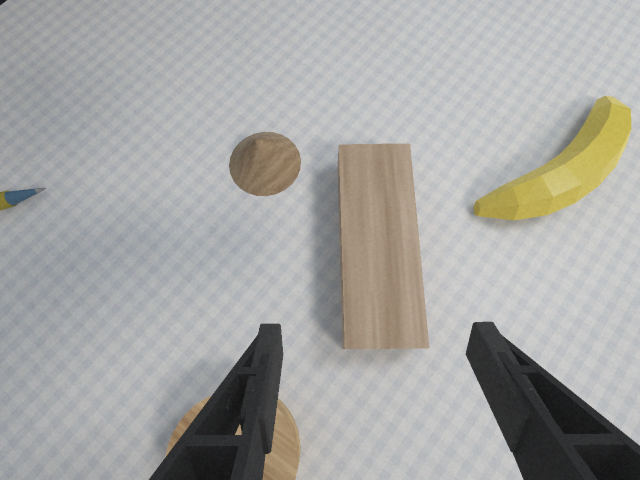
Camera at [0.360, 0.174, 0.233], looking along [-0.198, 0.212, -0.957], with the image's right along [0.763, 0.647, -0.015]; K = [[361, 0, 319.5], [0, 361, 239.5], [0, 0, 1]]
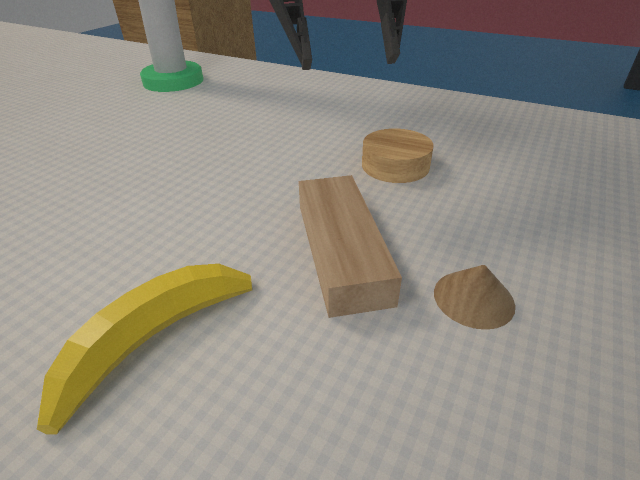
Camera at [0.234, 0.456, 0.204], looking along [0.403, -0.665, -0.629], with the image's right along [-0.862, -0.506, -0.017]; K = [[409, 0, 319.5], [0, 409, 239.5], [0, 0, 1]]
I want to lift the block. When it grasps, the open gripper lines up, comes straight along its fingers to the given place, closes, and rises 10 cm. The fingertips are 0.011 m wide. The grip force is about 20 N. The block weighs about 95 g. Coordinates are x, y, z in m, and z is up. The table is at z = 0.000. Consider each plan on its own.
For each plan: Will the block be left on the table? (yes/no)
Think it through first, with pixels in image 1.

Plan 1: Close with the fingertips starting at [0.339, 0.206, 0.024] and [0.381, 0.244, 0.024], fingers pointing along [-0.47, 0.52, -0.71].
Open fingertips: [334, 280] and [430, 277]
Their height above the table: 0.024 m
Way in: clear.
The fingers overlap it by 0.010 m from their tips.
Width at the pads: 0.045 m
Once gripped, the pads press on it head-on.
Weight: about 95 g
Center of mass: [377, 243]
The pads can hold that.
Answer: no

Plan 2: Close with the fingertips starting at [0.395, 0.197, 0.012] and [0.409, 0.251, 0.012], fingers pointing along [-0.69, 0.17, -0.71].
Open fingertips: [398, 359] and [470, 302]
Their height above the table: 0.012 m
Way in: clear.
The fingers overlap it by 0.009 m from their tips.
They meet a corner or a slope.
That's too steep for friction to hold.
Answer: yes

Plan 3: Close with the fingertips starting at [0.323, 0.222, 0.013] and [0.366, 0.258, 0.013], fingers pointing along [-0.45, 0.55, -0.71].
Open fingertips: [330, 248] and [419, 249]
Their height above the table: 0.013 m
Way in: clear.
The fingers overlap it by 0.025 m from their tips.
Width at the pads: 0.046 m
Once gripped, the pads press on it head-on.
Weight: about 95 g
Center of mass: [377, 243]
The pads can hold that.
Answer: no

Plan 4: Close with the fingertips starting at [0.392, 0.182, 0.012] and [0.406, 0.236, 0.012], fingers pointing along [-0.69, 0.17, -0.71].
Open fingertips: [378, 376] and [451, 318]
Their height above the table: 0.012 m
Way in: clear.
The fingers overlap it by 0.008 m from their tips.
They only catch its edge, so the first finger pushes it aside.
Answer: yes

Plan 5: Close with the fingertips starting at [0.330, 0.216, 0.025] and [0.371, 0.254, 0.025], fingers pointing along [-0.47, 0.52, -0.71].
Open fingertips: [332, 257] and [427, 254]
Their height above the table: 0.025 m
Way in: clear.
The fingers overlap it by 0.008 m from their tips.
Width at the pads: 0.045 m
Once gripped, the pads press on it head-on.
Weight: about 95 g
Center of mass: [377, 243]
The pads can hold that.
Answer: no

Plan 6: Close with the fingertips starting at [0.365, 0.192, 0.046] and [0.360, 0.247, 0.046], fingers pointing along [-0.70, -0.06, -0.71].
Open fingertips: [356, 327] and [414, 240]
Their height above the table: 0.046 m
Way in: clear.
Between the pads: nothing. They close 0.022 m to the side of it.
Answer: yes

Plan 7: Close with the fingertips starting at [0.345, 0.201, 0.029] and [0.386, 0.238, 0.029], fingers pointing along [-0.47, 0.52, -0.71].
Open fingertips: [336, 293] and [435, 290]
Their height above the table: 0.029 m
Way in: clear.
The fingers overlap it by 0.003 m from their tips.
Width at the pads: 0.045 m
Once gripped, the pads press on it head-on.
Weight: about 95 g
Center of mass: [377, 243]
The pads can hold that.
Answer: no

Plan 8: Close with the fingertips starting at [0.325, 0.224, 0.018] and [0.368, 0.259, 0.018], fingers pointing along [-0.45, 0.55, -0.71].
Open fingertips: [334, 246] and [425, 248]
Their height above the table: 0.018 m
Way in: clear.
The fingers overlap it by 0.019 m from their tips.
Width at the pads: 0.046 m
Once gripped, the pads press on it head-on.
Weight: about 95 g
Center of mass: [377, 243]
The pads can hold that.
Answer: no
